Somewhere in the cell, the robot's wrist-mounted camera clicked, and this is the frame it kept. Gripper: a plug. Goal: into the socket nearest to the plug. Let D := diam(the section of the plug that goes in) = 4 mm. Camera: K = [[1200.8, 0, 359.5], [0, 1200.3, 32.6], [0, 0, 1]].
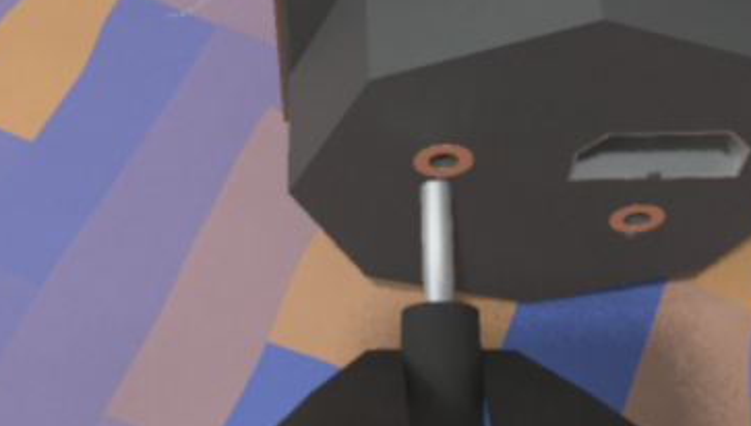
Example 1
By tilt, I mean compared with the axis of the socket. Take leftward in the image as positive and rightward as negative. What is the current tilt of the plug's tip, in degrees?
-2°

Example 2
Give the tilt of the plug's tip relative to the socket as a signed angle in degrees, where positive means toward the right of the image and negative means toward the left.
+2°

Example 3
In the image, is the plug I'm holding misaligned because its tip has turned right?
Yes

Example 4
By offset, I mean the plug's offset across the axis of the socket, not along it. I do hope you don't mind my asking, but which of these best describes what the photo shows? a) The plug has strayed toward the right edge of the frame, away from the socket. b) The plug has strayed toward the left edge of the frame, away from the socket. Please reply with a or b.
b

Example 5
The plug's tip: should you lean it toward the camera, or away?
away

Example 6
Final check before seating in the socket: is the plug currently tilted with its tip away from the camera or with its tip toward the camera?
It is tilted with its tip 7° toward the camera.

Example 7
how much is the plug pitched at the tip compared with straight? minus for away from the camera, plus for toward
+7°
